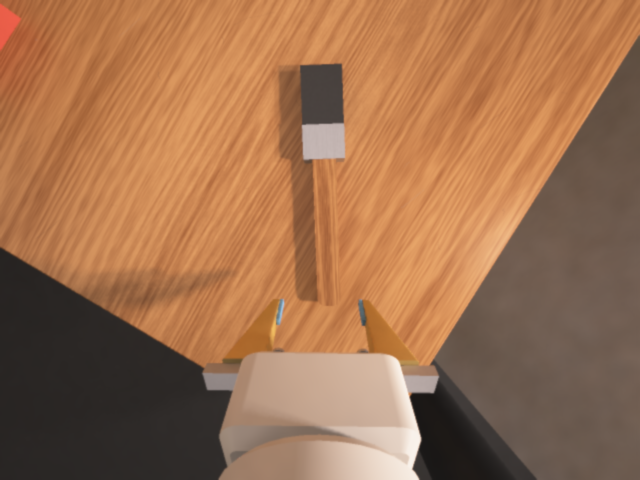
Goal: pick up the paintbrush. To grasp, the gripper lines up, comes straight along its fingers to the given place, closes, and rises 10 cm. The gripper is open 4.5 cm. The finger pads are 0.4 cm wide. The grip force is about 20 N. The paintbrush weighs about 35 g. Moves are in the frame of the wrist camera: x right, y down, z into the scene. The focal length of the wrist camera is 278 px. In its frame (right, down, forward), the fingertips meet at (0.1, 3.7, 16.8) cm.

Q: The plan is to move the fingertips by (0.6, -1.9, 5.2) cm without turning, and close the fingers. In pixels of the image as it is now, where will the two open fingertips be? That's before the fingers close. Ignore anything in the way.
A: (300, 262) and (356, 262)

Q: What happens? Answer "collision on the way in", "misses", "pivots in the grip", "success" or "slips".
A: success

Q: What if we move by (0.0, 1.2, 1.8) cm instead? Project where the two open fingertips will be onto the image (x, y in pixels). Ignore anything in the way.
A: (287, 313) and (354, 314)

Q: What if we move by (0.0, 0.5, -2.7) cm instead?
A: (276, 323) and (365, 324)
